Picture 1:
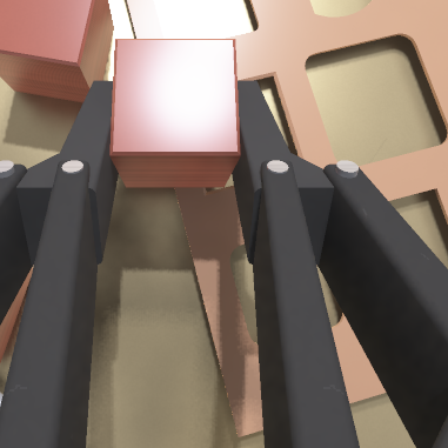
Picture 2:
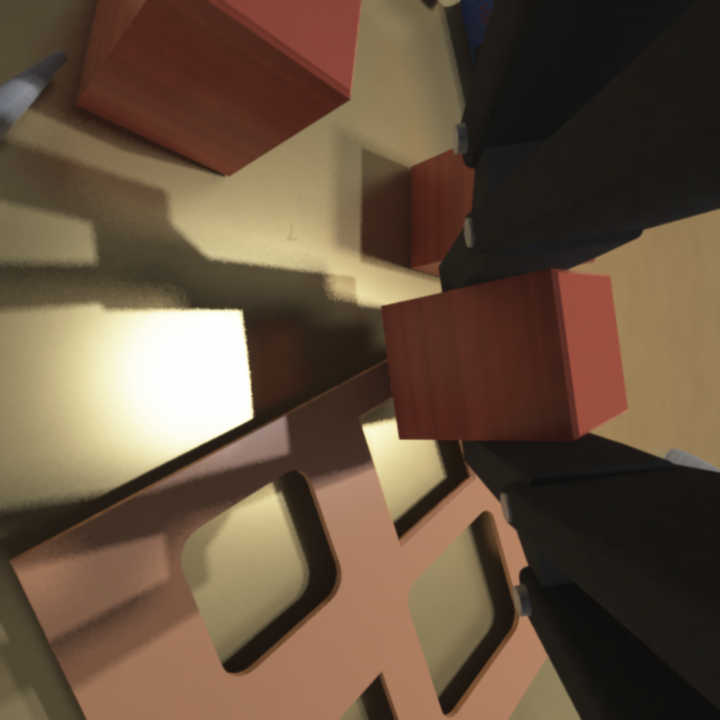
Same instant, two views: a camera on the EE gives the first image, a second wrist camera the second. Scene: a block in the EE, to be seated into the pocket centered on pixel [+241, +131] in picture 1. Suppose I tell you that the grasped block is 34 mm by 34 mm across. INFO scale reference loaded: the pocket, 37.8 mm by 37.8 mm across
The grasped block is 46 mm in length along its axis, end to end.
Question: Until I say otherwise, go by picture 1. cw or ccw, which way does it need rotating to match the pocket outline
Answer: ccw

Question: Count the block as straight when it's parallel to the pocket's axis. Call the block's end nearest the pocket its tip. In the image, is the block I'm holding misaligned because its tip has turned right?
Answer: Yes

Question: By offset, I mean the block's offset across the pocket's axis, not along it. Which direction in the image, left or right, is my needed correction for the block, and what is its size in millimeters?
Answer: Right, 25.6 mm

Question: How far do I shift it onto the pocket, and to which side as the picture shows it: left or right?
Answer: 25.6 mm to the right

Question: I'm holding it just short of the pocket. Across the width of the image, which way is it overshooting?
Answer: To the left.

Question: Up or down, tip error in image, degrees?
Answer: Down 5°

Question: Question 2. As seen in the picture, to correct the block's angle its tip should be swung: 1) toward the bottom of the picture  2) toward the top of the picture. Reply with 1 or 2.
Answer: 2

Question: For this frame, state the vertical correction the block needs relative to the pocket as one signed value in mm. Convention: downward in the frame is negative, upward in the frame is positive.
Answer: +5.8 mm

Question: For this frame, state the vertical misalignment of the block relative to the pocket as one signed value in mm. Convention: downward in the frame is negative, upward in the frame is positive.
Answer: -5.8 mm
